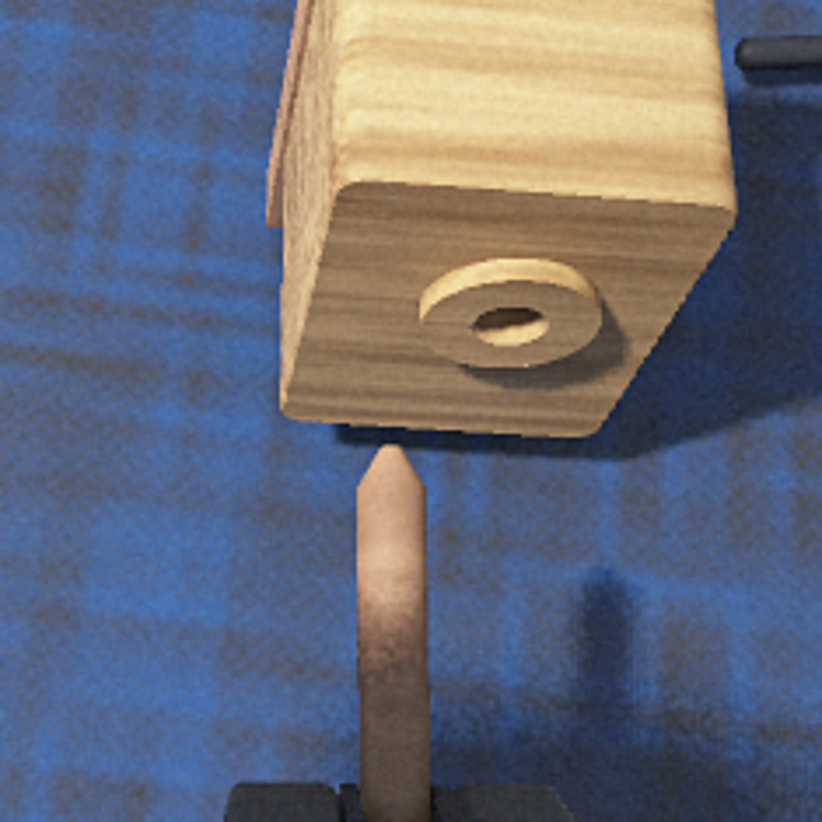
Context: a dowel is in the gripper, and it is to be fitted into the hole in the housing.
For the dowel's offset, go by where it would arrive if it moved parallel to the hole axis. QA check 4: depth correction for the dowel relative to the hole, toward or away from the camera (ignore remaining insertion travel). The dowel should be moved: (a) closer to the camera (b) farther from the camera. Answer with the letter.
b
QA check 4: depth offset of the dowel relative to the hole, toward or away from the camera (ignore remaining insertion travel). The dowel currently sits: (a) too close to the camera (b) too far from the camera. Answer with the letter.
a
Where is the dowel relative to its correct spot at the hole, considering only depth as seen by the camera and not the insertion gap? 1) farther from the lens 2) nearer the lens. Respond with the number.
2
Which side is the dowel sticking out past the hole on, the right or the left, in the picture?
left
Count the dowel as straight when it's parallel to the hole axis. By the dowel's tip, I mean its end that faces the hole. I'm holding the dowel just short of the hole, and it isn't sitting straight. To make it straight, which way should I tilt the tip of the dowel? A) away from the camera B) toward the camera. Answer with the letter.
A
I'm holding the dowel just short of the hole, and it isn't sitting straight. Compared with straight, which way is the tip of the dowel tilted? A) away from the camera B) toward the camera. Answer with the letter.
B
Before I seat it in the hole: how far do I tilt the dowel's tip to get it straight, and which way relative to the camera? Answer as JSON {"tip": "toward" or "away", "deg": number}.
{"tip": "away", "deg": 11}
